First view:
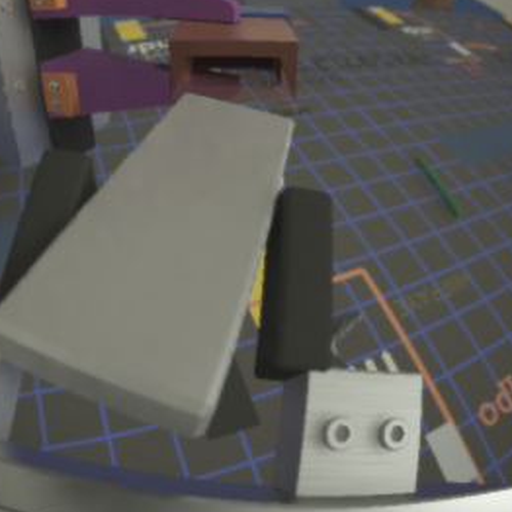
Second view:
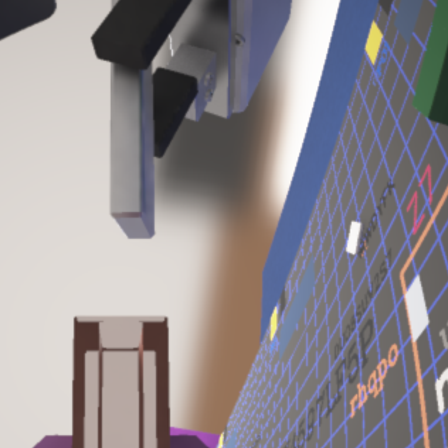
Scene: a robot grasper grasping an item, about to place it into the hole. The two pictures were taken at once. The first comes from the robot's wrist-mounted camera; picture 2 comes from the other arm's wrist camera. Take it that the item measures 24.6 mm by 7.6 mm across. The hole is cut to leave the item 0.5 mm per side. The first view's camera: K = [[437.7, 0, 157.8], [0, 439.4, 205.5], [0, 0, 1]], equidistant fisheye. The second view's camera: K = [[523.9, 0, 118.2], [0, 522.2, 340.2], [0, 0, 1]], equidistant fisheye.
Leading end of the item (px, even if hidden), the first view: (236, 119)
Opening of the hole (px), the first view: (233, 71)
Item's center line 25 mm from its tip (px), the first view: (206, 176)
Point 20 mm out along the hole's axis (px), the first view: (234, 97)
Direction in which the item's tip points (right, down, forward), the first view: [0.35, -0.54, 0.76]
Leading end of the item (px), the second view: (134, 229)
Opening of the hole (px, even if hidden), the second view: (120, 336)
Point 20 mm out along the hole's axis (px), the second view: (120, 250)
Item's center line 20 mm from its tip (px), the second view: (133, 149)
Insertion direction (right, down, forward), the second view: [0.00, 0.98, -0.21]
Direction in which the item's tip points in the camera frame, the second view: [0.00, 1.00, -0.01]
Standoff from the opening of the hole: 26 mm
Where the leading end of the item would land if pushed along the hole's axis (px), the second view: (135, 336)
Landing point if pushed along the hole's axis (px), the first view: (235, 82)

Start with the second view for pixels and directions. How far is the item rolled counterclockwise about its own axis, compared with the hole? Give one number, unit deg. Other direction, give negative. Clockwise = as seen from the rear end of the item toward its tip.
-9

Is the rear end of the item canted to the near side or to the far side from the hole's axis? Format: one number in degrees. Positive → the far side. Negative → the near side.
-12
